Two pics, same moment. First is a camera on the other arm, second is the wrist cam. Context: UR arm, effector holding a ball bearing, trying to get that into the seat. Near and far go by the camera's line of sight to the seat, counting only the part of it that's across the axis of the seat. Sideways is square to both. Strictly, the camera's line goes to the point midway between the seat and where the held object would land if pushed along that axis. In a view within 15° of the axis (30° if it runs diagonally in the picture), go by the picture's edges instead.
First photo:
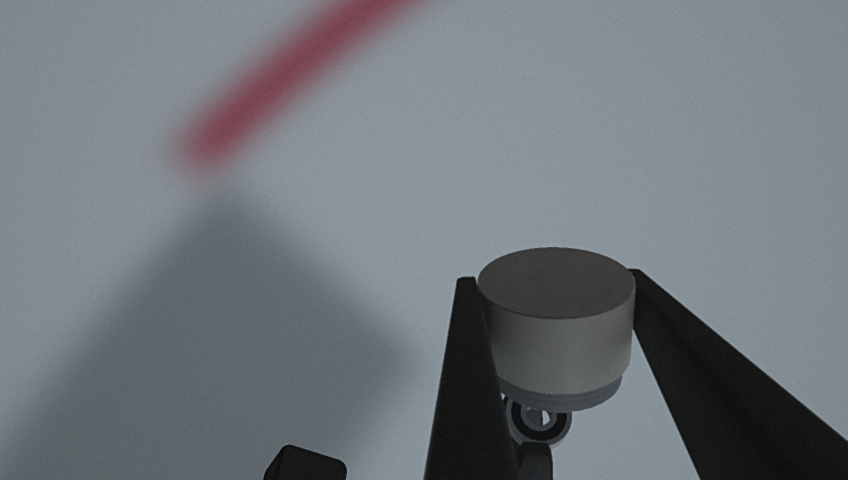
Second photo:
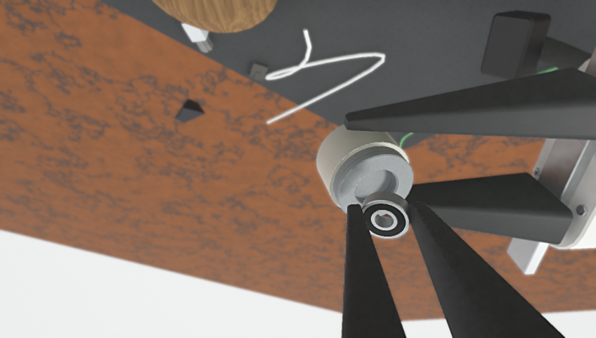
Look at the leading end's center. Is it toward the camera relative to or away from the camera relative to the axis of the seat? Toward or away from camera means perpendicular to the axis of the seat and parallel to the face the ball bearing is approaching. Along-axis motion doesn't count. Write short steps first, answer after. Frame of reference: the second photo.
The second photo: leading end at (386, 210), seat at (376, 188)
The first photo: leading end at (538, 412), seat at (553, 369)
Let g be the gap along the axis, d the offset away from the second photo's camera, and s the offset to the right in the second photo
s ≈ -1.5 mm
In the second photo it looks 7.8 mm out along the axis: 0.71 g + 0.71 d = 7.8
In the first photo it looks -3.6 mm across the axis (right is positive): 0.93 d - 0.37 s = -3.6
Solving: g = 15.5 mm, d = -4.5 mm
Answer: toward
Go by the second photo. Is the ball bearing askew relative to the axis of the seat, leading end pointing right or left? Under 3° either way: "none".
right
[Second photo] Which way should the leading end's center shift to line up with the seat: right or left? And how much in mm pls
right, 1.5 mm
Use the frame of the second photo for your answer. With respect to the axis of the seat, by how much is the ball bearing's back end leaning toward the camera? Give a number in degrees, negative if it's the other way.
+19
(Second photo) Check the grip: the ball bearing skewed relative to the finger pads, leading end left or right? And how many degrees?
right, 19°
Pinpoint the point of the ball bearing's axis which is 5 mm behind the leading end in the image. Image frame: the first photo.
(537, 418)
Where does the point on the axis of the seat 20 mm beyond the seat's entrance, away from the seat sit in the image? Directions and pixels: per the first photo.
(553, 436)
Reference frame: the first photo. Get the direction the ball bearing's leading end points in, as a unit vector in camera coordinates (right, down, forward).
[-0.09, -0.57, -0.82]
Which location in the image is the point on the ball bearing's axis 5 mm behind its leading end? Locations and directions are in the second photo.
(384, 220)
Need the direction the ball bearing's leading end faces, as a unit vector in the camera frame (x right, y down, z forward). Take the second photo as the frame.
[0.31, -0.54, 0.79]
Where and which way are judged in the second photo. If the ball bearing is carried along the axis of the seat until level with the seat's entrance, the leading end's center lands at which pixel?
(368, 183)
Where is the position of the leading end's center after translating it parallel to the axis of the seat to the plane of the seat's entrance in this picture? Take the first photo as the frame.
(538, 361)
